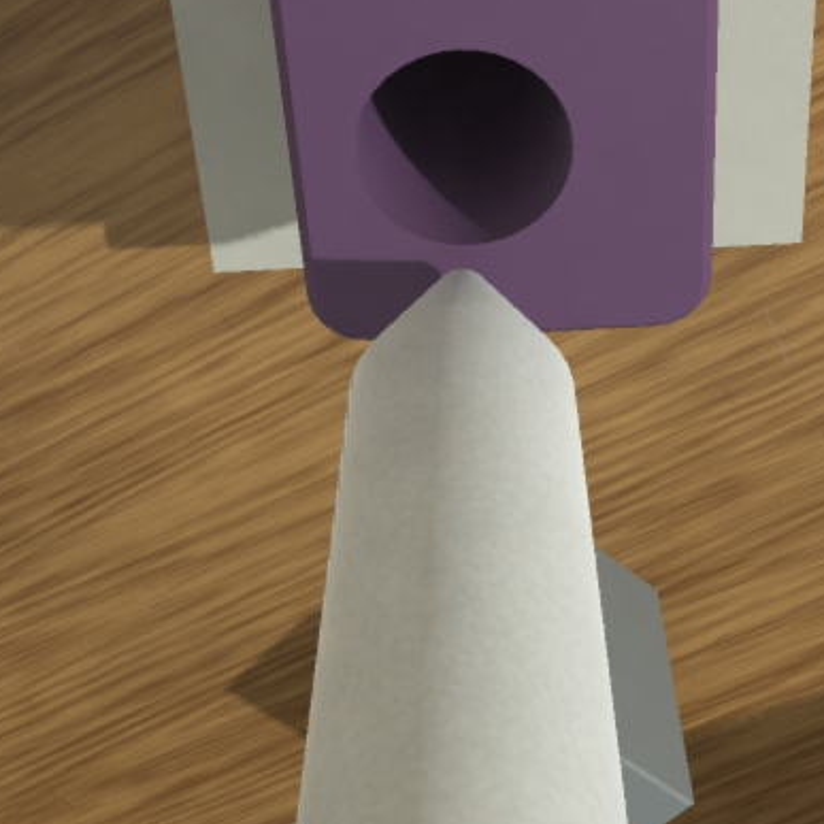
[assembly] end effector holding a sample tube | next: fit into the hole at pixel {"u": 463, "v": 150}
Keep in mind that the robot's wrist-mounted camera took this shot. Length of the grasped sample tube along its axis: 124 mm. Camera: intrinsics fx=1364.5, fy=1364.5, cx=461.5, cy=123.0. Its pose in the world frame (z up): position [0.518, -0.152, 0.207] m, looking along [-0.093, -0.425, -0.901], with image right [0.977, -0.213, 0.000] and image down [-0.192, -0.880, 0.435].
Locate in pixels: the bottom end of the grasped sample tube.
(462, 290)
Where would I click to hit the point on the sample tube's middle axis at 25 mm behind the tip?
(462, 439)
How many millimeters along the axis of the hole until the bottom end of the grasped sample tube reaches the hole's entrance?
4.4 mm
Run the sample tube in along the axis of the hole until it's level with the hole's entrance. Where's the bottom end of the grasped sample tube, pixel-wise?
(462, 268)
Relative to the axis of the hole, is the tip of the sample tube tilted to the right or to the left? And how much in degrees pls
0°
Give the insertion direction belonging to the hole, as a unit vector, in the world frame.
[0.00, 0.00, -1.00]
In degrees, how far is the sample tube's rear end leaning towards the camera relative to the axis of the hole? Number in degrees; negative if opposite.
0
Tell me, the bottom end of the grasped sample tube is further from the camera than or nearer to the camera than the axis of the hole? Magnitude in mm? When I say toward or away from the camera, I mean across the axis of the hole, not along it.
14.5 mm further
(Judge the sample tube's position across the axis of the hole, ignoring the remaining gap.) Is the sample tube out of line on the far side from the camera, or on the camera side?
On the far side from the camera, 14.5 mm.
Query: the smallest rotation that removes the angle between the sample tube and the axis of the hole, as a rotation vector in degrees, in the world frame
[0, 0, 0]
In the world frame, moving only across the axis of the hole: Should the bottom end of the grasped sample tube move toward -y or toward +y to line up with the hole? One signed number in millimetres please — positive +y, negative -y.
+14.2
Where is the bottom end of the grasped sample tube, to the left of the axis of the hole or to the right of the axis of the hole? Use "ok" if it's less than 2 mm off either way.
ok
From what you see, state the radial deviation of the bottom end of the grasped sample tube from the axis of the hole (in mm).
14.5
